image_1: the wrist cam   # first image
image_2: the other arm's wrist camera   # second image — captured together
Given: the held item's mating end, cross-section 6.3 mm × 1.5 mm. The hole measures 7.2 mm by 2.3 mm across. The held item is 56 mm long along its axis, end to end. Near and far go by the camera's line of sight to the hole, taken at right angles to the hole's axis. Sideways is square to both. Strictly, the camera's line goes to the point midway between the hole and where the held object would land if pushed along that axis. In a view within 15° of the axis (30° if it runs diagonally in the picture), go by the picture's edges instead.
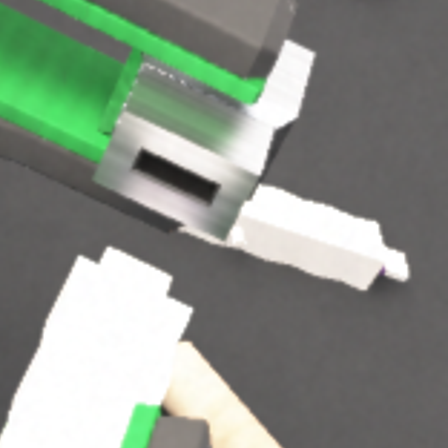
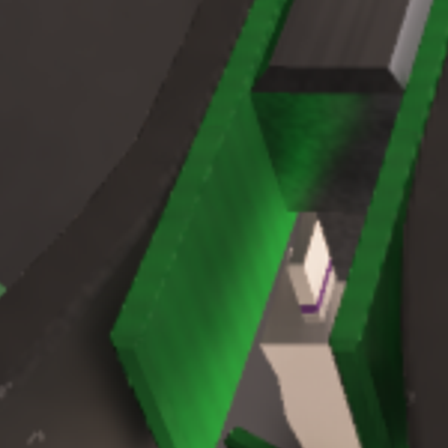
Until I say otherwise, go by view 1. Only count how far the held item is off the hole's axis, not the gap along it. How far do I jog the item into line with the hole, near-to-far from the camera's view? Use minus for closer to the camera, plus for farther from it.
-9.1 mm
